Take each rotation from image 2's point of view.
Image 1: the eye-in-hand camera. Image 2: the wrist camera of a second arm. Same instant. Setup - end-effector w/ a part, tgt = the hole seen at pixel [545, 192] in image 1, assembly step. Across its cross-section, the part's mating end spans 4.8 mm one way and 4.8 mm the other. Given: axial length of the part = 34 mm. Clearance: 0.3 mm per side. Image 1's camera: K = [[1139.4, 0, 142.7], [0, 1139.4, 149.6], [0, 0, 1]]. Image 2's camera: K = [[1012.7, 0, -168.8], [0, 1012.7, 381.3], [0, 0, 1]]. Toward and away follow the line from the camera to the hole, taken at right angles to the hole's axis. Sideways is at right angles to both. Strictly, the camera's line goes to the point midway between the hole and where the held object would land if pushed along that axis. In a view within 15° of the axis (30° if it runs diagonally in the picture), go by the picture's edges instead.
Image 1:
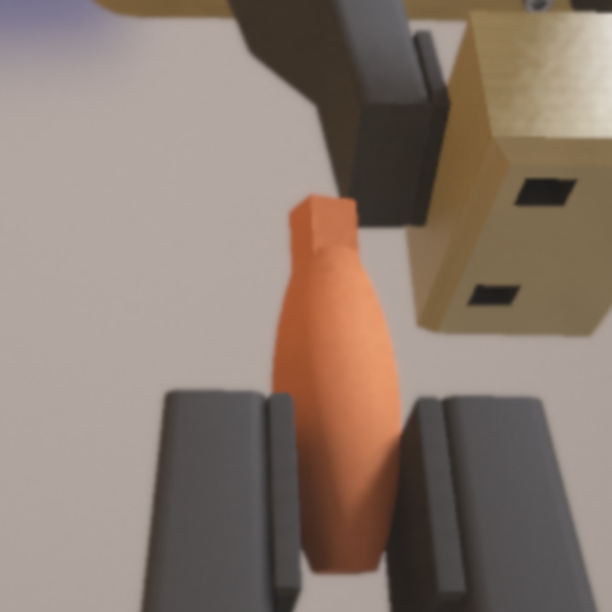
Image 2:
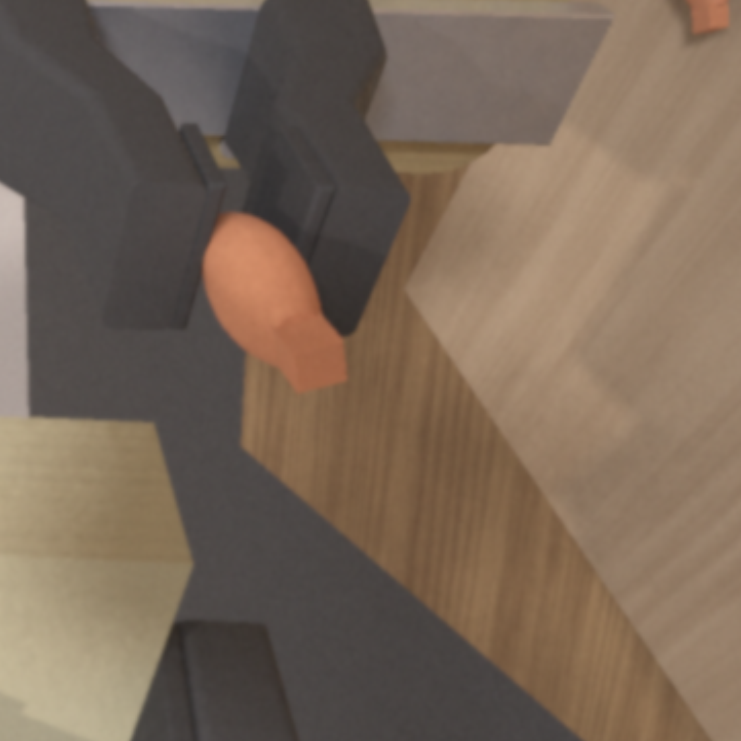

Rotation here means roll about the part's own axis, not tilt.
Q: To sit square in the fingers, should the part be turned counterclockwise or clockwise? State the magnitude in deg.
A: clockwise, 20.3°
